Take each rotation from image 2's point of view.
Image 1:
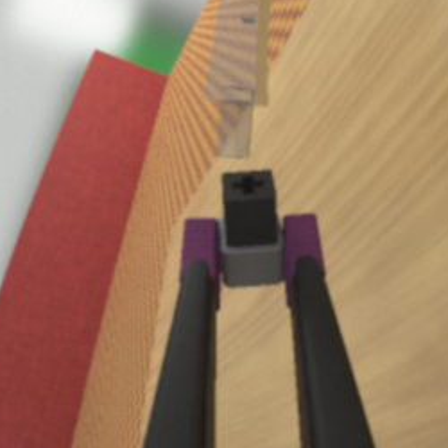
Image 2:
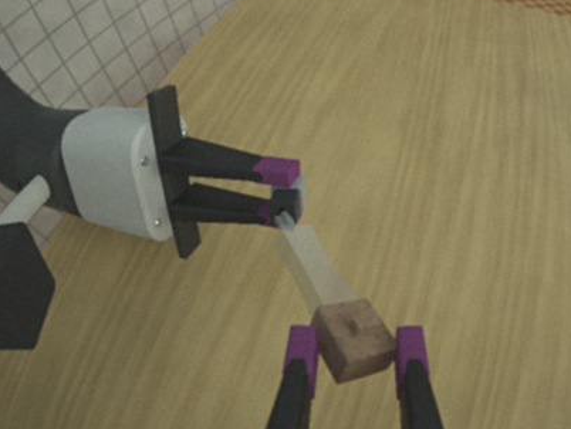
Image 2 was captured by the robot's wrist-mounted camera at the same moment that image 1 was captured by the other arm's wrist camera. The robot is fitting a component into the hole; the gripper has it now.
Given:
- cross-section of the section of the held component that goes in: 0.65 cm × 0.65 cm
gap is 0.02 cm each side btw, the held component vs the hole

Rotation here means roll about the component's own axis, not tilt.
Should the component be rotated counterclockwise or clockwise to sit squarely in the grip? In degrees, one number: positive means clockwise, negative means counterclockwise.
-20.8
